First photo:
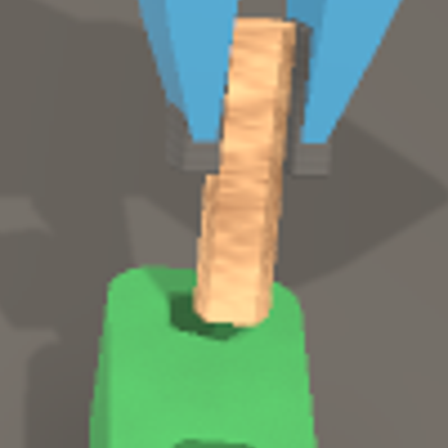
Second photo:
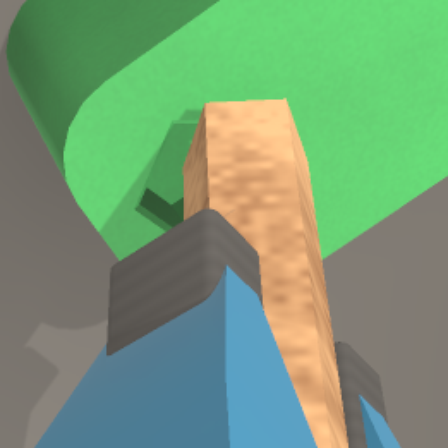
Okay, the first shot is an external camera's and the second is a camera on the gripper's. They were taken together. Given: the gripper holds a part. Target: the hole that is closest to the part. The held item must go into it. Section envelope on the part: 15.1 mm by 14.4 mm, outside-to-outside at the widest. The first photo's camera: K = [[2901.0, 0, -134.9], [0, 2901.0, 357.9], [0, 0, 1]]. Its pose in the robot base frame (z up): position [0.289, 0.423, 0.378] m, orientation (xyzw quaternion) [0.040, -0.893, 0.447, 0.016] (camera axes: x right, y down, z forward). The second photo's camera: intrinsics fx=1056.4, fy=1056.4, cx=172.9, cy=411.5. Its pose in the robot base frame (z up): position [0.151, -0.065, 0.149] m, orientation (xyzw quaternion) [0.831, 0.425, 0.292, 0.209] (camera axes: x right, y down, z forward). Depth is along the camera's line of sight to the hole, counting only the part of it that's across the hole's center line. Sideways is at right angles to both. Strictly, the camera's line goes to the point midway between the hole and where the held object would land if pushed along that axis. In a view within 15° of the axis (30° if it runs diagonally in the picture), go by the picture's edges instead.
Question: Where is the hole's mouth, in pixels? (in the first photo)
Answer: (208, 313)
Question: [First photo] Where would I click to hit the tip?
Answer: (231, 315)
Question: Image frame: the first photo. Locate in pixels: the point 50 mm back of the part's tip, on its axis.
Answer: (254, 69)
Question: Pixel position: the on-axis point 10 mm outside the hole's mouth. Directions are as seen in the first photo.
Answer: (215, 273)
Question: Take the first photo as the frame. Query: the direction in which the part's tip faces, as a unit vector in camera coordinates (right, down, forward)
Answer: [-0.06, 0.96, 0.28]
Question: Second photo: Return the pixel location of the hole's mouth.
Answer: (210, 183)
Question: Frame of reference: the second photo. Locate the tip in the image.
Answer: (245, 147)
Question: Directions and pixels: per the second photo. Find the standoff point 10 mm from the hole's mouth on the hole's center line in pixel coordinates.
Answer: (238, 219)
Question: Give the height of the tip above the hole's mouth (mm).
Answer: 3.9 mm
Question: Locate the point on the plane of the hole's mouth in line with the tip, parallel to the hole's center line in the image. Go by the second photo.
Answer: (234, 134)
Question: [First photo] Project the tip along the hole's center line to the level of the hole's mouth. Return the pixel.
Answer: (228, 330)
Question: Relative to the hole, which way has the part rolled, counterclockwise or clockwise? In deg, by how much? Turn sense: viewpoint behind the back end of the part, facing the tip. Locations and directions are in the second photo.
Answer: Counterclockwise, 11°
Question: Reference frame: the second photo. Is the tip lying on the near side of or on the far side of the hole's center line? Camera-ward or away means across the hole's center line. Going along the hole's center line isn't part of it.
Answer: Near side
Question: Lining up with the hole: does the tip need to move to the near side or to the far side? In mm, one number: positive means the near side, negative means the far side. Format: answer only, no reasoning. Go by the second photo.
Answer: -3.1
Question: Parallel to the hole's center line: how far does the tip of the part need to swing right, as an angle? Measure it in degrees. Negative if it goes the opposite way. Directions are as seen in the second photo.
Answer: -21
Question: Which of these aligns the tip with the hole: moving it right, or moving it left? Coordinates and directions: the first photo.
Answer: Left
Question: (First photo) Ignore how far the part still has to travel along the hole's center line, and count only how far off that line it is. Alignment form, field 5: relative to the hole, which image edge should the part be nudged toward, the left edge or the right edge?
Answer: Left edge
